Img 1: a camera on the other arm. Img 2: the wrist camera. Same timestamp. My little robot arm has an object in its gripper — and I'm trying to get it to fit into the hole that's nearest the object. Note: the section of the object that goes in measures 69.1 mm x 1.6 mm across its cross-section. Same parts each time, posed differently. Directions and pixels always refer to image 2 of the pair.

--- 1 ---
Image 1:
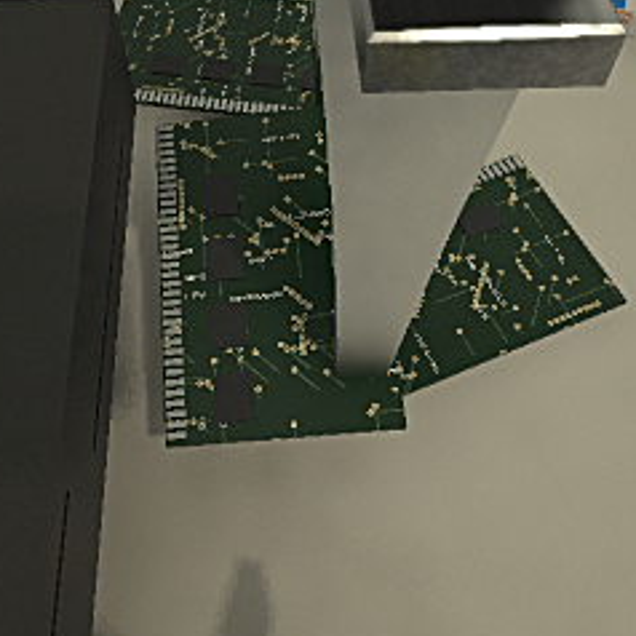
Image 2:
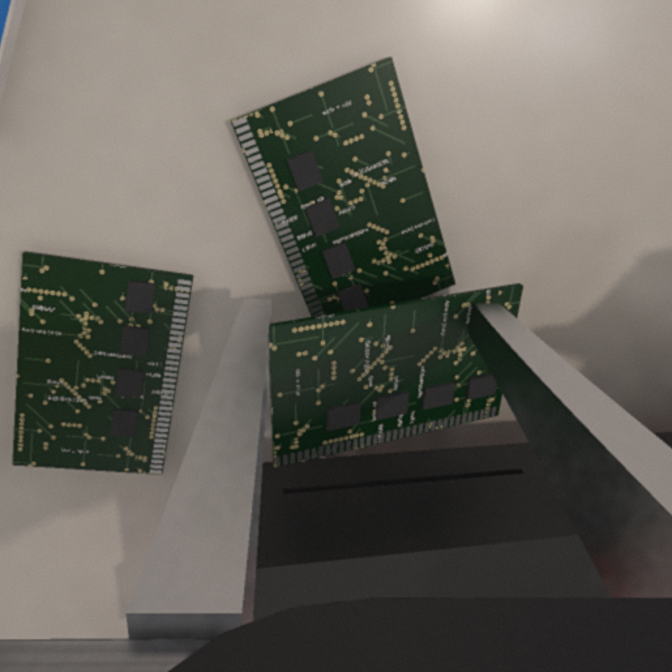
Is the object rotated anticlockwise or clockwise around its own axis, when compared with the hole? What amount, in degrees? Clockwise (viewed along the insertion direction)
anticlockwise, 9°

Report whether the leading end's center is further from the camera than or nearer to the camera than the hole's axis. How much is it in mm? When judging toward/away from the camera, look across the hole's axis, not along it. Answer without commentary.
further, 5.3 mm

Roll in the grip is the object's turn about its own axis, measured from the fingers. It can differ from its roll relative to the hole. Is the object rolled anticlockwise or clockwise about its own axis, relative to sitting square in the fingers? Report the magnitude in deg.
anticlockwise, 15°

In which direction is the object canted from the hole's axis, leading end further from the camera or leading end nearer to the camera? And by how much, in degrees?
further, 6°

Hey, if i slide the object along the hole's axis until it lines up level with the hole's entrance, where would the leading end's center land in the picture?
(388, 464)

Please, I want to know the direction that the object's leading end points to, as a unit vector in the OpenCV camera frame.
[0.00, 0.90, 0.43]

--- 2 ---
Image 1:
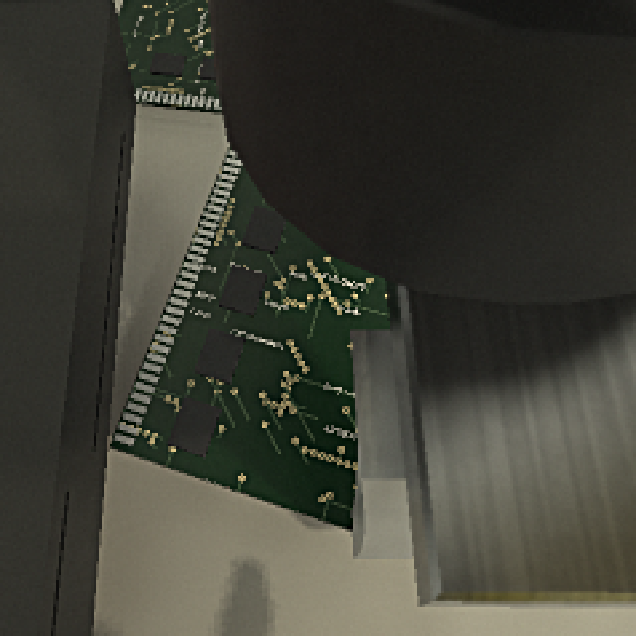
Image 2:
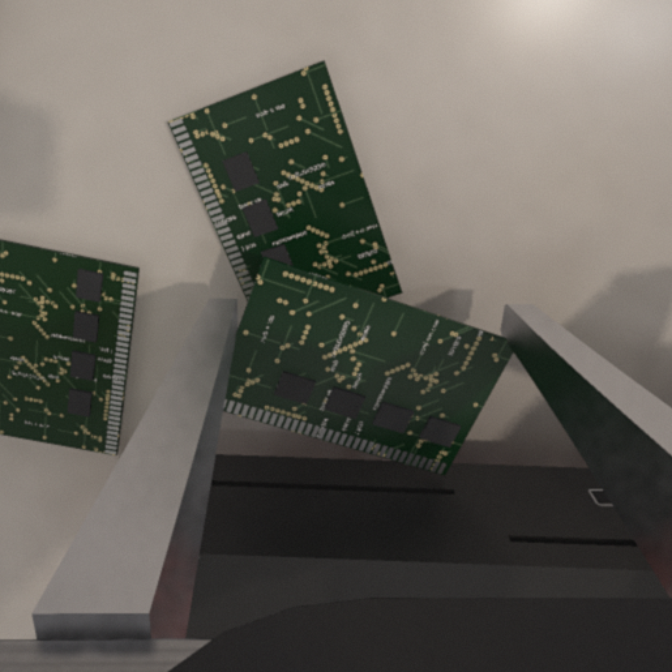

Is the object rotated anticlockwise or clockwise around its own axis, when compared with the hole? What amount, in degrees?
anticlockwise, 2°

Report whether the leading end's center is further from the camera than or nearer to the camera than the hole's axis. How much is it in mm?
further, 3.6 mm

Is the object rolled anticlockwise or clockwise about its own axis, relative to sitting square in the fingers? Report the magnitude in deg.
0°

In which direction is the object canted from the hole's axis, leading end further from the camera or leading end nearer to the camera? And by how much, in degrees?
nearer, 3°

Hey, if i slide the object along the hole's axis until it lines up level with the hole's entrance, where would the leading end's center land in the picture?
(328, 477)

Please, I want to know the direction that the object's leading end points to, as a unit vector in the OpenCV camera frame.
[-0.35, 0.89, 0.31]

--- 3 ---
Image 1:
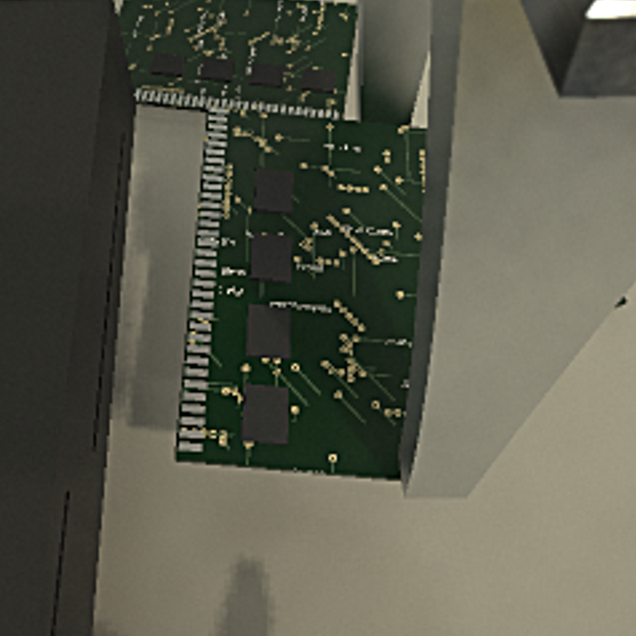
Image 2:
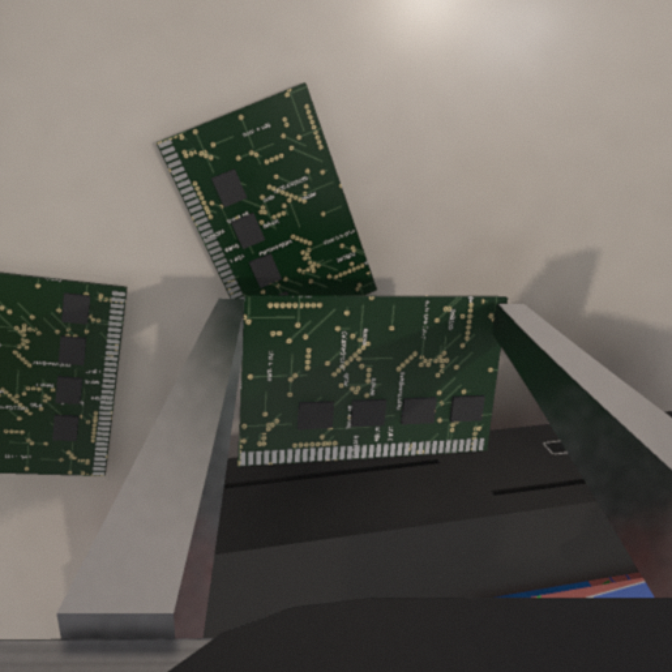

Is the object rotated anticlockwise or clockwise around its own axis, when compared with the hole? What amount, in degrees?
0°

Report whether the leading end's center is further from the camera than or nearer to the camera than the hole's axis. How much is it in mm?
nearer, 12.1 mm

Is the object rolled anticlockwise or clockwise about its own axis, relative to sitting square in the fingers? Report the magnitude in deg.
anticlockwise, 10°

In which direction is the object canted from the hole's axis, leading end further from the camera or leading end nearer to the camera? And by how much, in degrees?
nearer, 9°

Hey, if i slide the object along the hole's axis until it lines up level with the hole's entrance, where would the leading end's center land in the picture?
(363, 508)

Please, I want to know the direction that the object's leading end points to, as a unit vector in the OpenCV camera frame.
[-0.06, 0.98, 0.20]

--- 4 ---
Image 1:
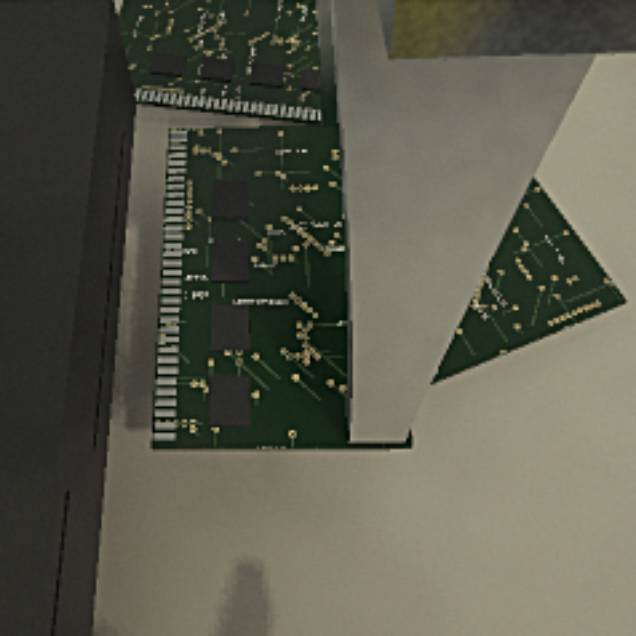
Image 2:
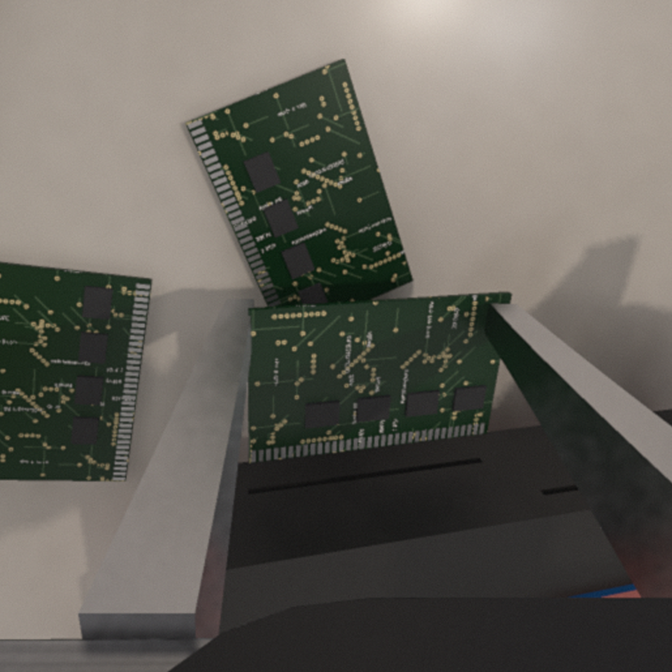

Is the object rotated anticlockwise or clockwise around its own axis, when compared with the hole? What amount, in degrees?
0°

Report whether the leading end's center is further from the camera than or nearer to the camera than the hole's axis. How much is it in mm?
0.0 mm

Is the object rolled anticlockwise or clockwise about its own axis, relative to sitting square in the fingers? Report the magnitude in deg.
anticlockwise, 11°

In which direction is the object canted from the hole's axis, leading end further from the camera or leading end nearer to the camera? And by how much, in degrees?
0°

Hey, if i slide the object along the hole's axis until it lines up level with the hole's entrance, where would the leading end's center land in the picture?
(370, 475)

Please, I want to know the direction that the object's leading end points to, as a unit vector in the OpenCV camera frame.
[-0.03, 0.94, 0.35]

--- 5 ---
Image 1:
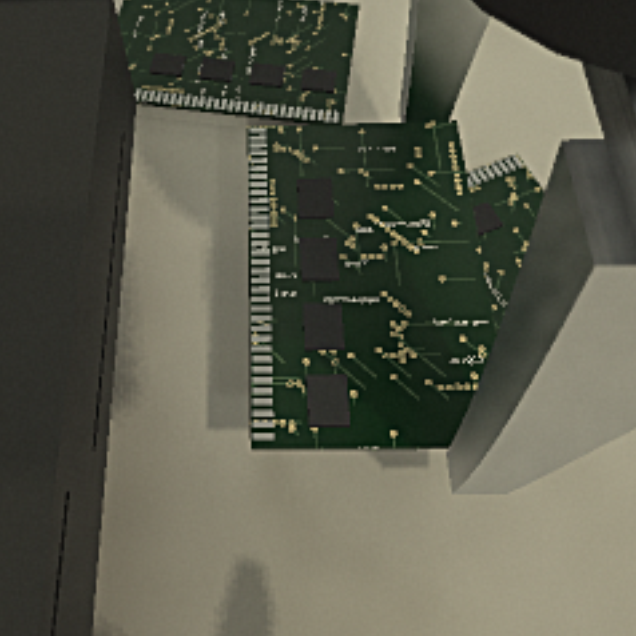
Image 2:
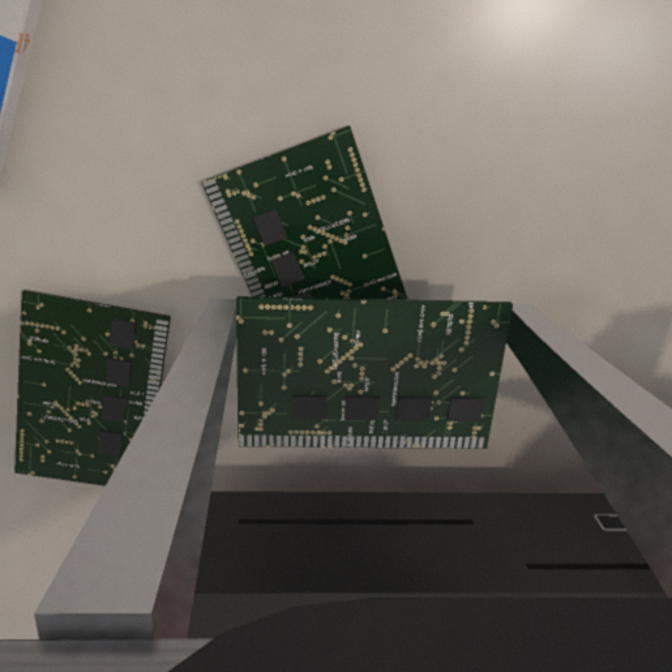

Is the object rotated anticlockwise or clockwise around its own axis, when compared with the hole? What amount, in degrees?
0°

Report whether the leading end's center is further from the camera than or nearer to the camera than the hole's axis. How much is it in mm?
0.0 mm

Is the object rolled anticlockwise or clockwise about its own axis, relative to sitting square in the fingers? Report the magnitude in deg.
0°

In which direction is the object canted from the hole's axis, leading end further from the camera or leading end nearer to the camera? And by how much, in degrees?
0°

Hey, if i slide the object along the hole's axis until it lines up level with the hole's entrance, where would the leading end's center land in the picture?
(356, 521)

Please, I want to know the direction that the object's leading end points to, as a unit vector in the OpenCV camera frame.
[-0.03, 0.94, 0.35]
